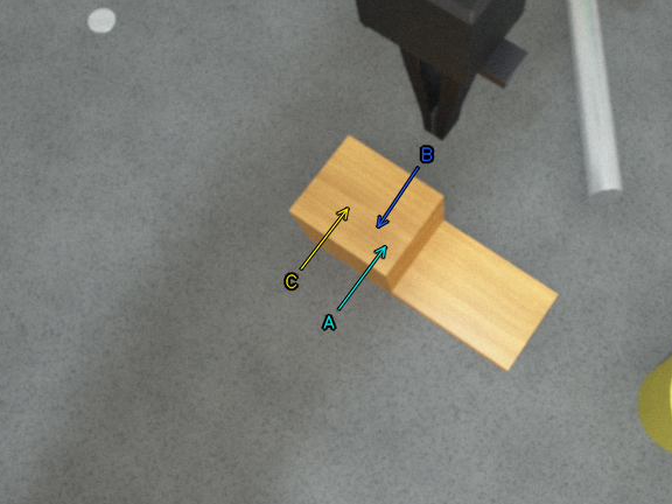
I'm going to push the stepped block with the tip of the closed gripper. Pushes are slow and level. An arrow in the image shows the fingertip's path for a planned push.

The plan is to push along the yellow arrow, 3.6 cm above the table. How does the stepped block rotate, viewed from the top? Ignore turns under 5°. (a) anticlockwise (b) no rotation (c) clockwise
c
